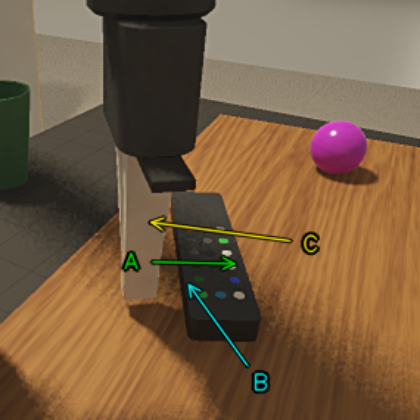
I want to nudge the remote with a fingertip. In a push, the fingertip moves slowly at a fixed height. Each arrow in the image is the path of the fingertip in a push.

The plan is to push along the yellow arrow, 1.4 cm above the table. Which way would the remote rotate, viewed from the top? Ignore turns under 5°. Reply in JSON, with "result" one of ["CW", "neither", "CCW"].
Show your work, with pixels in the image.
The push goes from (290, 240) to (151, 222).
In the image, it goes mostly left.
The center of mass is at (207, 253). Projected to the push's height, it's at (207, 248).
The push's line passes above the center of mass.
Pushing left, above the center of mass, turns it counterclockwise.
Answer: {"result": "CCW"}
